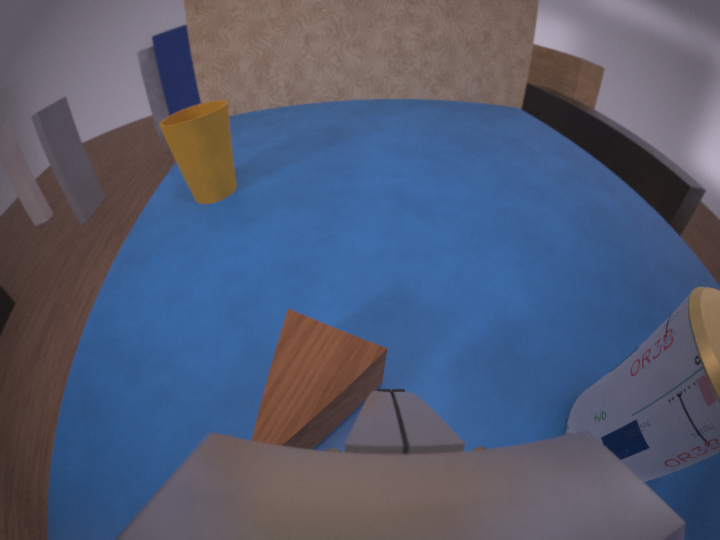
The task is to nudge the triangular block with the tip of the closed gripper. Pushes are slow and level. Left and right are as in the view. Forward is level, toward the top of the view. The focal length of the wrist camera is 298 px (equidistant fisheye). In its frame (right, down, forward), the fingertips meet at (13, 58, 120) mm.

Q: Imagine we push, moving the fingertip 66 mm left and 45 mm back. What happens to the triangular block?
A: It slides along with almost no turn.
